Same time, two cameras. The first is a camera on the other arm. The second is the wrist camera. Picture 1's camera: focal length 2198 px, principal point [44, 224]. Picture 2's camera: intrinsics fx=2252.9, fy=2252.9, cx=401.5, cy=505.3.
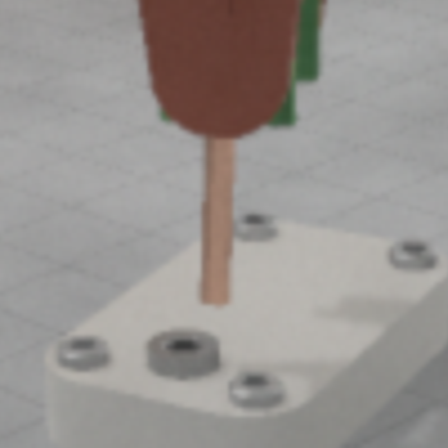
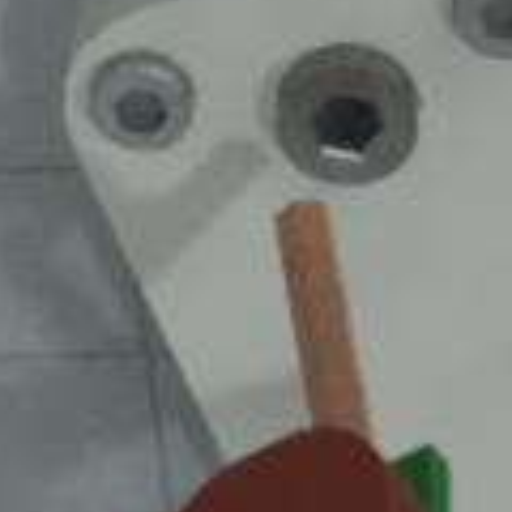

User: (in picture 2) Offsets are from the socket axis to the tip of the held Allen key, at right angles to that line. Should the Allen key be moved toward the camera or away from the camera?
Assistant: toward the camera

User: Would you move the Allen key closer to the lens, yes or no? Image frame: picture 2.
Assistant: Yes

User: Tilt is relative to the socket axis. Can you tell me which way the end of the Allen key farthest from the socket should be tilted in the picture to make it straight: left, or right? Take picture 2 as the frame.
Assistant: Left

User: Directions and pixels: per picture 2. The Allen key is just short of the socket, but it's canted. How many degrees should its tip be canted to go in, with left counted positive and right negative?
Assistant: -10.5°

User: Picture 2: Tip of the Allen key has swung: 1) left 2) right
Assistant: 1

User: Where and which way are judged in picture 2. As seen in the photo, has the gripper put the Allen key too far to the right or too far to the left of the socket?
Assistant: It has put it too far to the left.

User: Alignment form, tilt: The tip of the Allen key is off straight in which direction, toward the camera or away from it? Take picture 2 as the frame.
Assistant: The tip is off straight by 13.3° toward the camera.

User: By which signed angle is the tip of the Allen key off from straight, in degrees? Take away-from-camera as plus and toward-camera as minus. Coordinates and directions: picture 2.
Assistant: -13.3°
